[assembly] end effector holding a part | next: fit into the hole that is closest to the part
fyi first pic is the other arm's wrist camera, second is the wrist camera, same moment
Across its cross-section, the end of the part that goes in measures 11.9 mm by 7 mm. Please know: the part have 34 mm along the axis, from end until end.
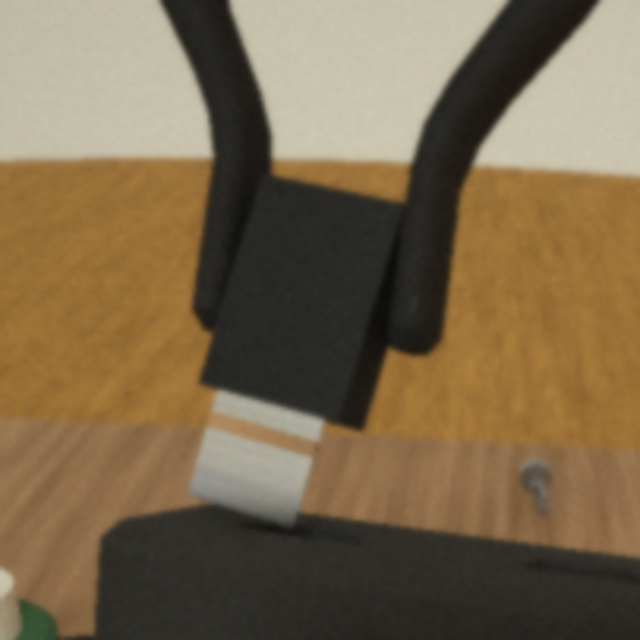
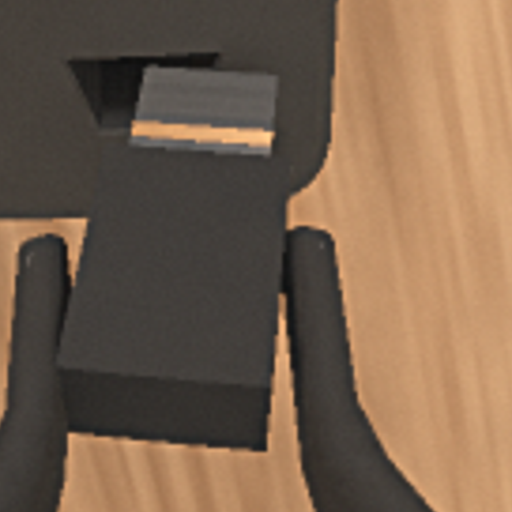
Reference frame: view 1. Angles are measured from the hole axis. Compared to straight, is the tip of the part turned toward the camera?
Yes
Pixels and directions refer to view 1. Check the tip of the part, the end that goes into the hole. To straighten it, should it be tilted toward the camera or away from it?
Away from it
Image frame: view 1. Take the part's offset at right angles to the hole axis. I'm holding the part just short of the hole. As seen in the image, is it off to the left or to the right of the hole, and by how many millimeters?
To the left, 5.9 mm
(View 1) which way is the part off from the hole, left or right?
left
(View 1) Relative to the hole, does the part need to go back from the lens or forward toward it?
Forward toward the lens, 1.7 mm.
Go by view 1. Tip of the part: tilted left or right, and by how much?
Left by 11°
